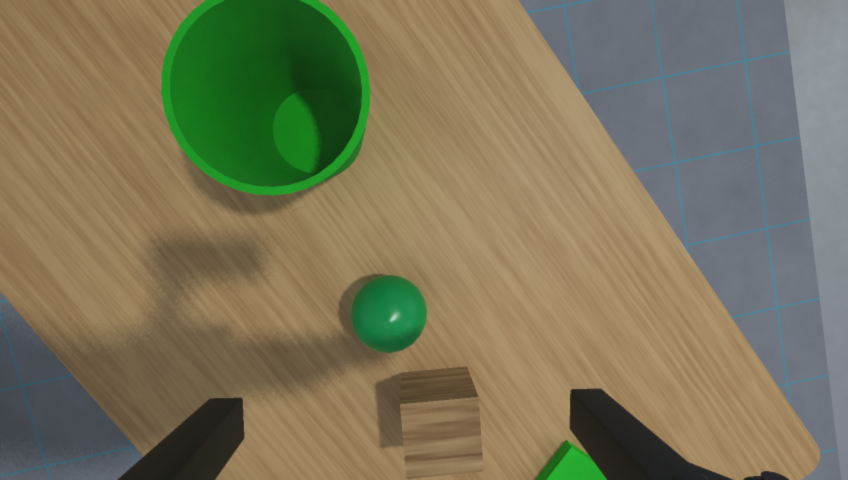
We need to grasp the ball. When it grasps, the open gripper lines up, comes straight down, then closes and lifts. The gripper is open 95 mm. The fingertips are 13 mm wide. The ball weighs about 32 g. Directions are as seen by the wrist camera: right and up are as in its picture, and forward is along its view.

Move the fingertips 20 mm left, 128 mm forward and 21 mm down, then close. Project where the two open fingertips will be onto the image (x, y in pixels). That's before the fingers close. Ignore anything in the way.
[304, 360] and [462, 356]

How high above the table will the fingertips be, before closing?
29 mm

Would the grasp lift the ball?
No.

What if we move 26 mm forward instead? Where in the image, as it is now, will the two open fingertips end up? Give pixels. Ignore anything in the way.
[276, 386] and [544, 379]

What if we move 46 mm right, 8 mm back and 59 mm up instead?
[400, 211] and [743, 209]

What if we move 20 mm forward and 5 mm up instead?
[270, 377] and [549, 370]

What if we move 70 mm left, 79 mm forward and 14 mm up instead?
[171, 316] and [370, 313]

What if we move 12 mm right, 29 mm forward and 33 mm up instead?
[313, 291] and [575, 287]
